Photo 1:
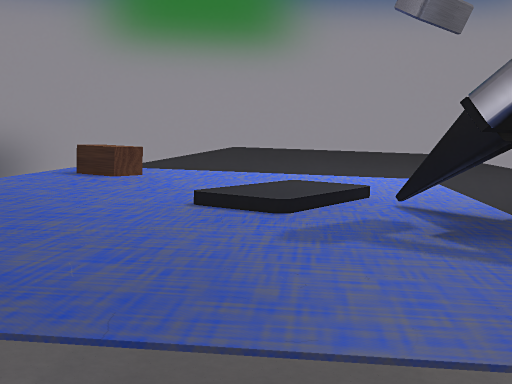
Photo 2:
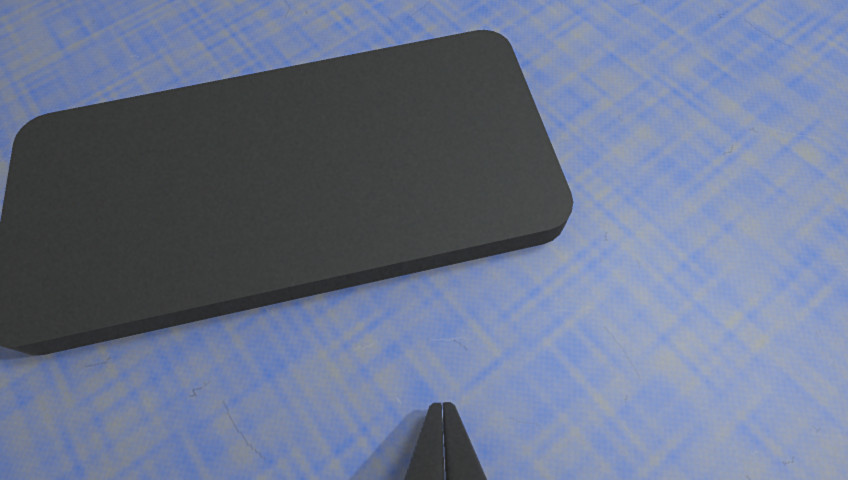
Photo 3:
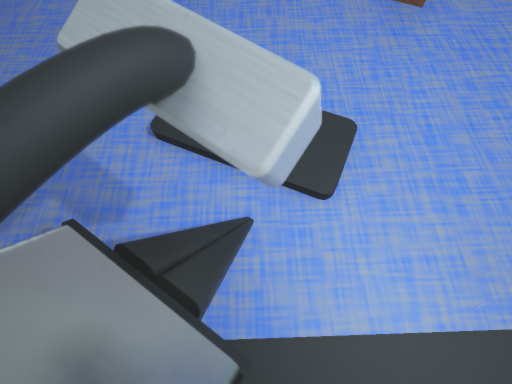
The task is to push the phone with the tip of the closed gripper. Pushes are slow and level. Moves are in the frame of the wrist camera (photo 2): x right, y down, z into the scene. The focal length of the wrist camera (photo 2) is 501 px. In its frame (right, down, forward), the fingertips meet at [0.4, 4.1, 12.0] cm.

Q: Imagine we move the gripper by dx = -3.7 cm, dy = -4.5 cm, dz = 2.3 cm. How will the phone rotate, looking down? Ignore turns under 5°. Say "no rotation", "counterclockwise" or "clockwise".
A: no rotation
